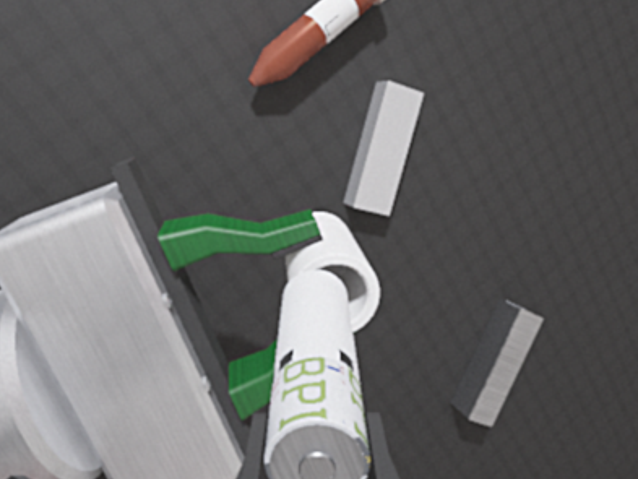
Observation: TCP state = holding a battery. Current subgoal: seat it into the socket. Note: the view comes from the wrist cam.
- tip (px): [315, 299]
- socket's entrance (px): [335, 296]
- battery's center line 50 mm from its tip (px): [316, 398]
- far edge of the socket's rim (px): [344, 325]
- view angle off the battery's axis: 27 deg
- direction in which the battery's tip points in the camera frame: [0.01, -0.29, 0.96]
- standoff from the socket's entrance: 2 mm
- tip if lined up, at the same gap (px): [336, 299]
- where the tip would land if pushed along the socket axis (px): [314, 296]

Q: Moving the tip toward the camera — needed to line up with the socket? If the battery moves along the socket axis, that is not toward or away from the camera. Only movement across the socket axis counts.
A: no

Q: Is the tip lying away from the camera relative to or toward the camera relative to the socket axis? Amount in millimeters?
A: toward, 2 mm

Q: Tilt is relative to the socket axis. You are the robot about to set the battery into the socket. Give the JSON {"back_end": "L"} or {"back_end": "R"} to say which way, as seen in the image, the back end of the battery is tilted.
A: {"back_end": "L"}

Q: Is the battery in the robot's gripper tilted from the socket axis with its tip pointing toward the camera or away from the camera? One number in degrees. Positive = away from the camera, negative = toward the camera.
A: -2
